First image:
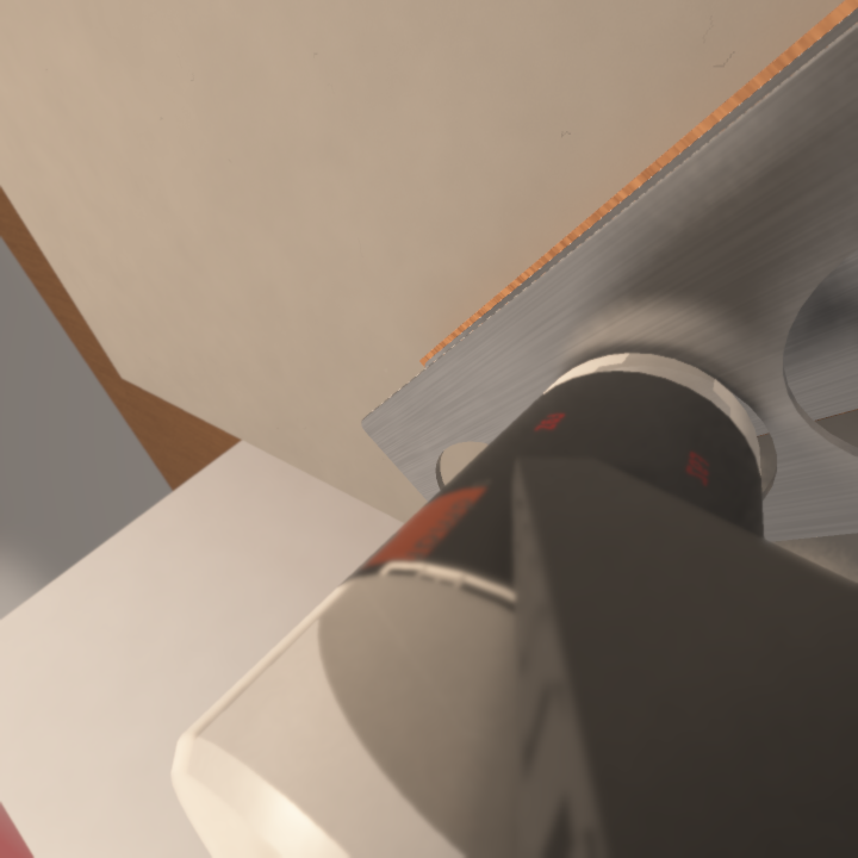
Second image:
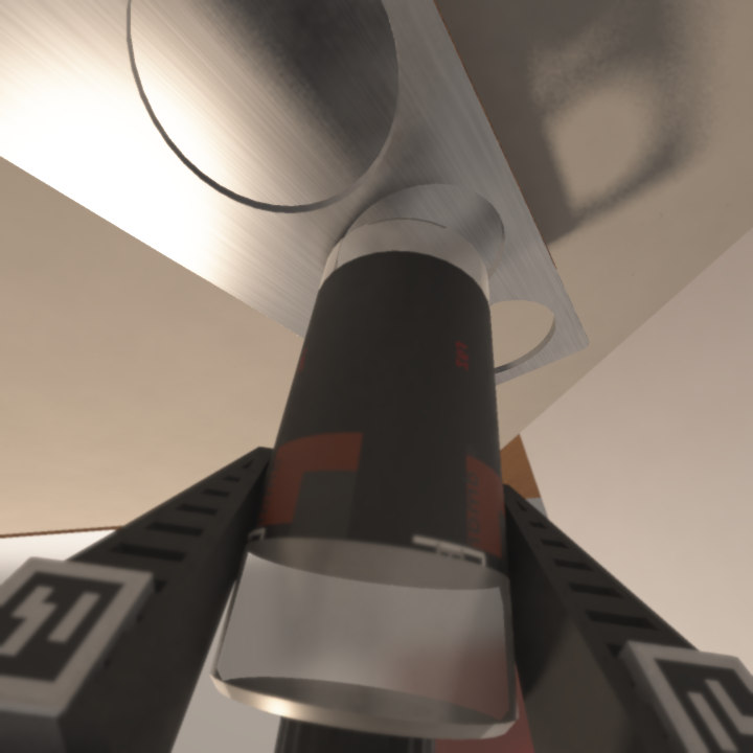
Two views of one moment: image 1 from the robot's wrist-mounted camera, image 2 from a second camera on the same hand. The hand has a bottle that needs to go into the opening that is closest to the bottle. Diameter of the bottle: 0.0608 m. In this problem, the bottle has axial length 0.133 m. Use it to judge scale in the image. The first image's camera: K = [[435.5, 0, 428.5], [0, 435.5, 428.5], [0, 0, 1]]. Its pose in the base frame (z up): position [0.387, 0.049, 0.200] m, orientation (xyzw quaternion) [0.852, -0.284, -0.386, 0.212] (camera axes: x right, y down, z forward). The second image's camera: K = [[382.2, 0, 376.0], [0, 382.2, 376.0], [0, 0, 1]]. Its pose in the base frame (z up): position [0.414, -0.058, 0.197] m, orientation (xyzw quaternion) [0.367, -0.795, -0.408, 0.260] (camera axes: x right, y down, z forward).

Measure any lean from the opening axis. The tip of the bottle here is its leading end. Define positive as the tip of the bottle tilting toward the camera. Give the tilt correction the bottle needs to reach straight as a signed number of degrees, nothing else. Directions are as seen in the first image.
13
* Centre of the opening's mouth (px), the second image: (420, 263)
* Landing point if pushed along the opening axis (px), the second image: (401, 271)
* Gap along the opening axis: 8.3 mm
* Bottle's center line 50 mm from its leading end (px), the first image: (584, 552)
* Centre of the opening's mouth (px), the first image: (647, 455)
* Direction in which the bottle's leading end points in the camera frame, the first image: [0.54, -0.39, 0.74]
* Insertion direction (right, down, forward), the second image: [-0.11, -0.84, 0.53]
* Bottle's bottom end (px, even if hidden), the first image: (631, 451)
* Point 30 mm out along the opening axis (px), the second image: (436, 323)
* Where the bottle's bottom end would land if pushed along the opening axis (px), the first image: (638, 435)

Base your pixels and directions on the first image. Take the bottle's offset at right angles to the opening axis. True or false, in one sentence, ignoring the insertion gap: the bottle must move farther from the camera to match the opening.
True, it must move farther from the camera.

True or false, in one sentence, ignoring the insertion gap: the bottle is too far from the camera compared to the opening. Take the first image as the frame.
False, it is not too far from the camera.
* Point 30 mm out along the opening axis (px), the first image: (621, 523)

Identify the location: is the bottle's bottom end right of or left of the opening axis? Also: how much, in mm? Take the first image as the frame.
Left, 4.5 mm

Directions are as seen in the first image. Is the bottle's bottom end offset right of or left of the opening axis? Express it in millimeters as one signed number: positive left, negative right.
4.5
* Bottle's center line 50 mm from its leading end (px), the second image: (392, 399)
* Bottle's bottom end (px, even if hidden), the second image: (404, 286)

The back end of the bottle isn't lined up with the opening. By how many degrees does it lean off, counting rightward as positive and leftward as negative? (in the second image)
-12°

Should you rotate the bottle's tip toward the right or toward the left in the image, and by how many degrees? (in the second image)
Toward the left, 12°
